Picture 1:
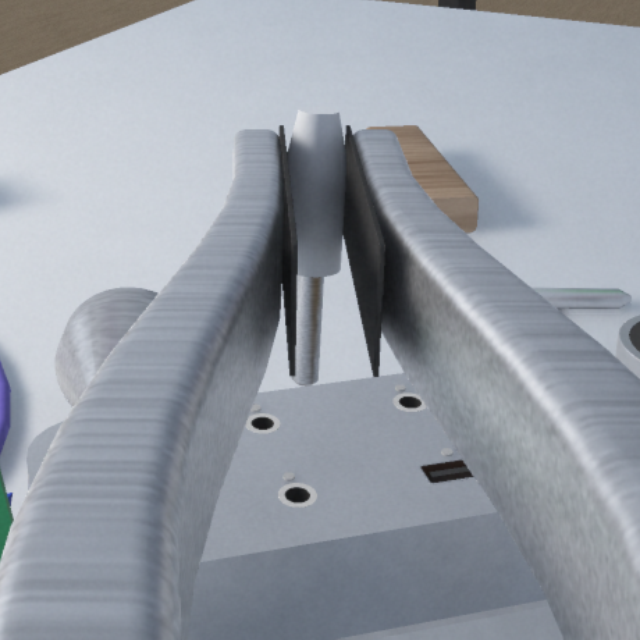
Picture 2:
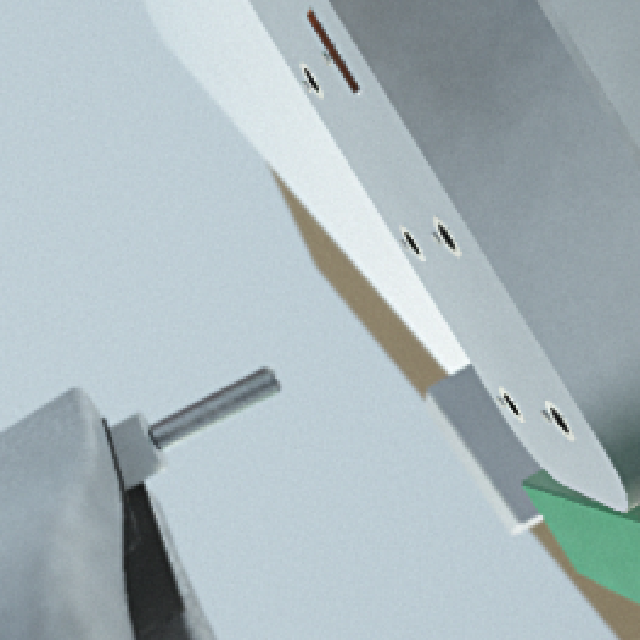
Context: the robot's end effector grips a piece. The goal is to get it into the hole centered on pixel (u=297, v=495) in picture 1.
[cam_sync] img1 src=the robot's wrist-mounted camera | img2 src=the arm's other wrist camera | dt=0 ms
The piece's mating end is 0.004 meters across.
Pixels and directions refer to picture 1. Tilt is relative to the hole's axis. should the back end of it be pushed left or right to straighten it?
left

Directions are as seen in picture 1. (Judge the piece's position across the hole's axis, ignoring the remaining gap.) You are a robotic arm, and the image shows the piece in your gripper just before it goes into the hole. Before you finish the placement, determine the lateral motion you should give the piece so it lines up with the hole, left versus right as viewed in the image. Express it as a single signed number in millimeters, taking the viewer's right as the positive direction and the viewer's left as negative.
-0.7 mm

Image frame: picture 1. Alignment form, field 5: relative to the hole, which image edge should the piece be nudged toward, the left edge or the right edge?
Left edge

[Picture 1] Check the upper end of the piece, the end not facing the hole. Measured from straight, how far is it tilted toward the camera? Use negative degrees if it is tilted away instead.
-6.4°

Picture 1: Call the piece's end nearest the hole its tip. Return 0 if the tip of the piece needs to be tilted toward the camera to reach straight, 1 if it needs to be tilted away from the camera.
1

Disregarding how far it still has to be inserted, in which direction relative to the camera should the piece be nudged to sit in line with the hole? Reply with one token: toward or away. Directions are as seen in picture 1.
away

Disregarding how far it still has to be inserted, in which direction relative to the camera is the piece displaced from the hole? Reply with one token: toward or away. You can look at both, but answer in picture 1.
toward
